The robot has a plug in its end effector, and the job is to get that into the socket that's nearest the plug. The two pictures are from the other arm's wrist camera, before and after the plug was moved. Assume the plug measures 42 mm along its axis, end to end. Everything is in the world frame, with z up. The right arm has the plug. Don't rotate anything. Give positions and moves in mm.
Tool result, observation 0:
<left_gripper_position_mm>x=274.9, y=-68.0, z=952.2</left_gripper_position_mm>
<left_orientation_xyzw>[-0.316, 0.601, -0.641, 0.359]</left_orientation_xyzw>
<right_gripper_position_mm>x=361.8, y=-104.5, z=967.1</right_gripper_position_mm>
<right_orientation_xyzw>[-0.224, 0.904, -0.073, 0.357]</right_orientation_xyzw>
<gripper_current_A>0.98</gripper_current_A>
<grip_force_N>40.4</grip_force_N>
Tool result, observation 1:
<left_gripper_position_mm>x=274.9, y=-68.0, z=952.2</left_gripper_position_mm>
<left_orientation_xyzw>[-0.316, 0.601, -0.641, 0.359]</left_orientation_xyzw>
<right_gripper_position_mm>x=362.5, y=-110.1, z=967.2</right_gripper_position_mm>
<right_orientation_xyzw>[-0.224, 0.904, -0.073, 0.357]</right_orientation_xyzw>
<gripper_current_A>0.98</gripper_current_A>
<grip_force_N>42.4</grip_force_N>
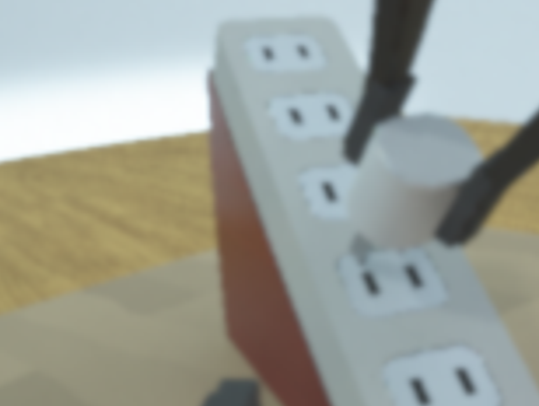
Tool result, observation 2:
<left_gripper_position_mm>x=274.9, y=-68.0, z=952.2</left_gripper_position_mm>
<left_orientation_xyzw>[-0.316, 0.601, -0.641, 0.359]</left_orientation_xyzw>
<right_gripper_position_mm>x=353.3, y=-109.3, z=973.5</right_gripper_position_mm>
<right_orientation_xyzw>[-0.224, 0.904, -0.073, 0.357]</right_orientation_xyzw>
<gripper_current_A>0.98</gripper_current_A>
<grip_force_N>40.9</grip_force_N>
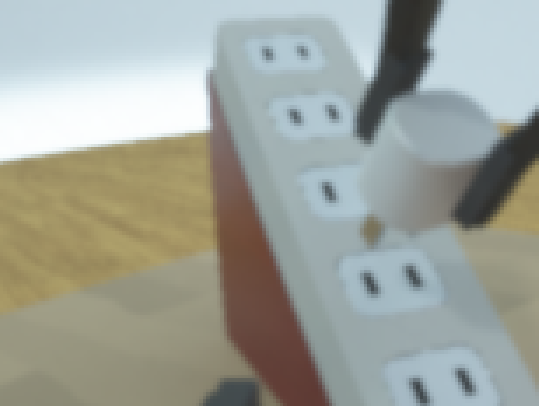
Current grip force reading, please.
40.9 N
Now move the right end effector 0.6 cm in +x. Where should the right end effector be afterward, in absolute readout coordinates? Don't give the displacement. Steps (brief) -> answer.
Now at x=353.3, y=-109.3, z=973.5
Move by x=6.0, y=0.0, z=0.0
x: 353.3 + 6.0 = 359.3
y: -109.3 + 0.0 = -109.3
z: 973.5 + 0.0 = 973.5
Final answer: x=359.3, y=-109.3, z=973.5
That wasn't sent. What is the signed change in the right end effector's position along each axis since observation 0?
x=-8.5, y=-4.8, z=6.4
